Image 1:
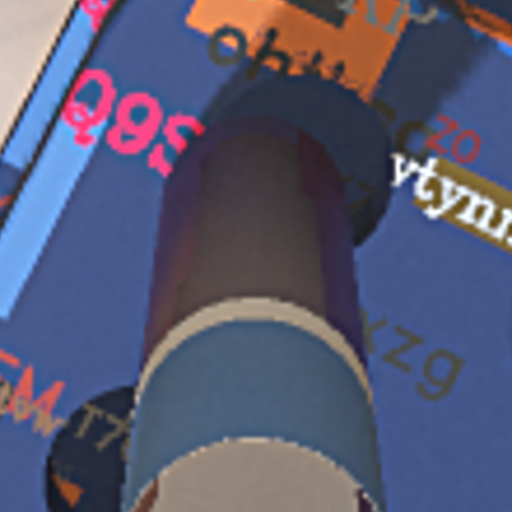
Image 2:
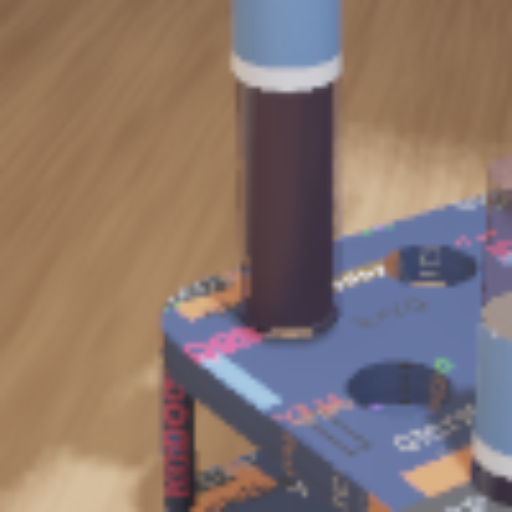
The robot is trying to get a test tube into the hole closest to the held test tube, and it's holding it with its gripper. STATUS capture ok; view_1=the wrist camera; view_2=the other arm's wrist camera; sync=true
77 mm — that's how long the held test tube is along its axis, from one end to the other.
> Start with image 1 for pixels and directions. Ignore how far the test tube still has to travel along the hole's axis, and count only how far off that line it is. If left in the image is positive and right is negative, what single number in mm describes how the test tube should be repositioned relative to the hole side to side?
-4 mm

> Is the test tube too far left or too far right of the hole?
left

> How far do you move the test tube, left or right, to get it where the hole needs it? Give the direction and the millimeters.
4 mm right

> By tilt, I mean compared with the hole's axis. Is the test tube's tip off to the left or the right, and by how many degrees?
The right, 2°

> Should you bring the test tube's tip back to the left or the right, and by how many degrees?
The left, 2°

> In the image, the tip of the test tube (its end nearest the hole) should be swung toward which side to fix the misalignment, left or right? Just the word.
left

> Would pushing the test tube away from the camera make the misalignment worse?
Yes

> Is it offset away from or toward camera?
Away
